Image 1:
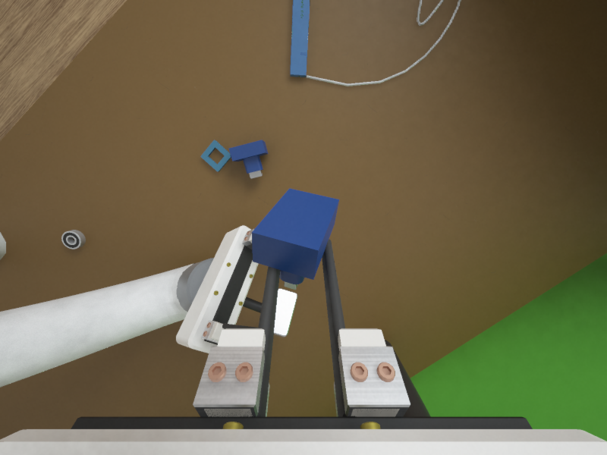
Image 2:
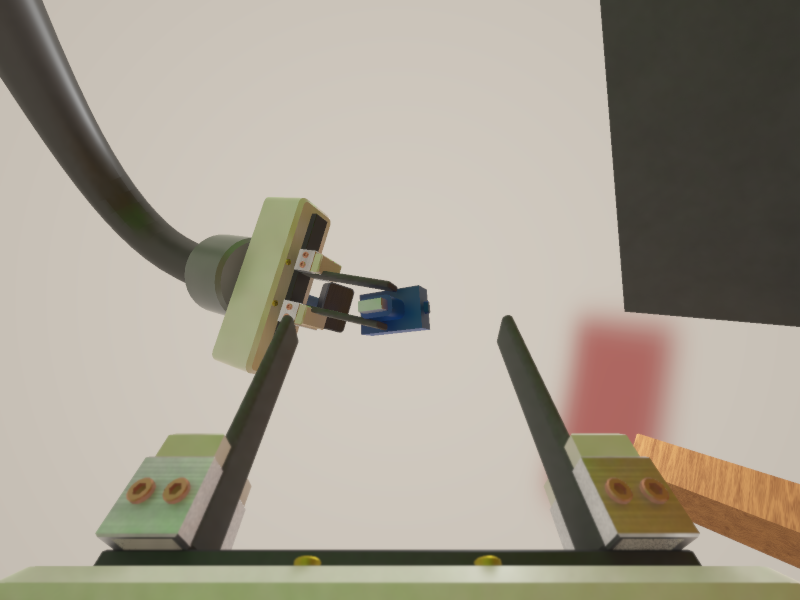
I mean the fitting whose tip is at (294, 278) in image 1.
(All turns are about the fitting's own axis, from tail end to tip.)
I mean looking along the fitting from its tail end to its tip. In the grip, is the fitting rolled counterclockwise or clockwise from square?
clockwise
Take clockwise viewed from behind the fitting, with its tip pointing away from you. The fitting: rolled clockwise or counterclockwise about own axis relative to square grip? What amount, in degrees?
clockwise, 18°
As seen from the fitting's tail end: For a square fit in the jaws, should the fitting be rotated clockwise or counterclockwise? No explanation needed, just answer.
counterclockwise
